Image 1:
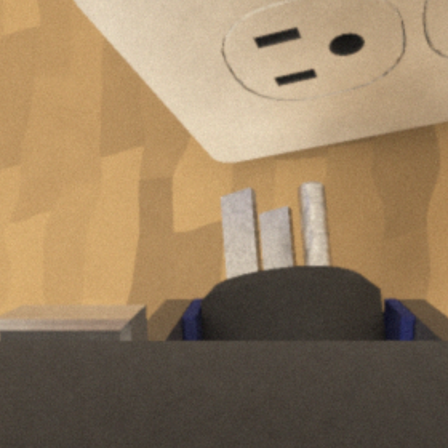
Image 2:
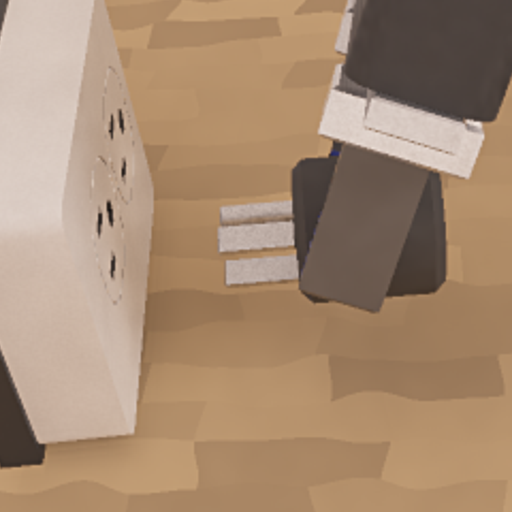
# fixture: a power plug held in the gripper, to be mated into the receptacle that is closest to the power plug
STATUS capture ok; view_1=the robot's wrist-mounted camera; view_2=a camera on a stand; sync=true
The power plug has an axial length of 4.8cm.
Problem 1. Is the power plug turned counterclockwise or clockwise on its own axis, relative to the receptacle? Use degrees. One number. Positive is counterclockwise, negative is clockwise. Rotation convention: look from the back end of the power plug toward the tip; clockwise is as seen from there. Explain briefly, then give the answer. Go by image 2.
Across its tip, its midline runs from (220, 208) to (221, 270)
Matched to the receptacle, that would run from (221, 215) to (220, 263)
So it's rolled about 15° counterclockwise
Answer: 15
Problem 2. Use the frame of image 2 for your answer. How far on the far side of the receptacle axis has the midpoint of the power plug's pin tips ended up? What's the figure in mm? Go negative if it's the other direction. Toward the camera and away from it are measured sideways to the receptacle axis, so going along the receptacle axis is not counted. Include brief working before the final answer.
Image 2: tip at (220, 239), receptacle at (108, 229)
Image 1: tip at (281, 194), receptacle at (314, 52)
Let g be the gap along the axis, d the offset away from image 2's camera, and s the offset downward in image 2
s ≈ 4.9 mm
In image 2 it looks 23.9 mm out along the axis: 0.98 g + 0.2 d = 23.9
In image 1 it looks -7.7 mm across the axis (right is positive): 0.88 d - 0.48 s = -7.7
Solving: g = 25.6 mm, d = -6.1 mm
Answer: -6.1
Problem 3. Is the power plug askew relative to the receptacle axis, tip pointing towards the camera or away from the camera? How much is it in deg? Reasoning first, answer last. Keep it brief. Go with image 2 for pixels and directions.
If it were straight, the power plug would be seen about 83° from end-on
It's seen about 85° from end-on
Its back end leans 85 - 83 = 2° away from the camera, so its tip points towards the camera
Answer: towards, 2°
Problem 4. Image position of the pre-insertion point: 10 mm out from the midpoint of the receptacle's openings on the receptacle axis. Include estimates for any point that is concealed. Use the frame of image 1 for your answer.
(318, 103)
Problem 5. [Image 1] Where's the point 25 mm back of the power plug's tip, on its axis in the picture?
(293, 332)
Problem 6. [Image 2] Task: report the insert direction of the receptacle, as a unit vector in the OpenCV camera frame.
[-0.99, 0.11, 0.06]
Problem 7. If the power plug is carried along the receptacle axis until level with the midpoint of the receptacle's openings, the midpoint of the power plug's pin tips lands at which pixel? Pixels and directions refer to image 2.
(105, 252)
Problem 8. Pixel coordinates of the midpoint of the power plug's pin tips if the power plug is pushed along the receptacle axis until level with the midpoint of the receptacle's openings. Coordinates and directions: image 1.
(272, 61)
